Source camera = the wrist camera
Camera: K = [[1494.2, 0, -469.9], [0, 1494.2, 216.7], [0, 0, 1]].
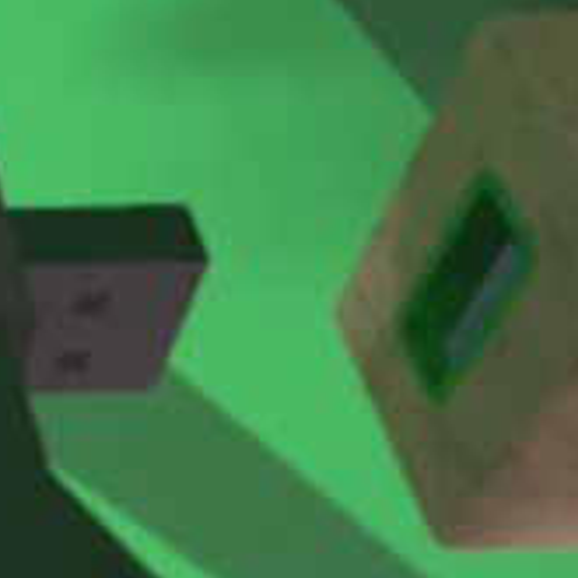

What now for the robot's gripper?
It's lined up and straight, so push it straight in.
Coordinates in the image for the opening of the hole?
(459, 292)
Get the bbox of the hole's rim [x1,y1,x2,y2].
[401, 182, 527, 395]
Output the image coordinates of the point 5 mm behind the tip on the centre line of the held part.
(84, 302)
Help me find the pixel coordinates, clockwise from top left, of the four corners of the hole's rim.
(486, 182), (527, 252), (435, 395), (401, 326)
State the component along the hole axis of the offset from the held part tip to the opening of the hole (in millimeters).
16 mm
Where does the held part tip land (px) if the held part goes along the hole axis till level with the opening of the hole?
(458, 292)
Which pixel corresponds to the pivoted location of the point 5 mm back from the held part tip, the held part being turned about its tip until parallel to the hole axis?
(84, 302)
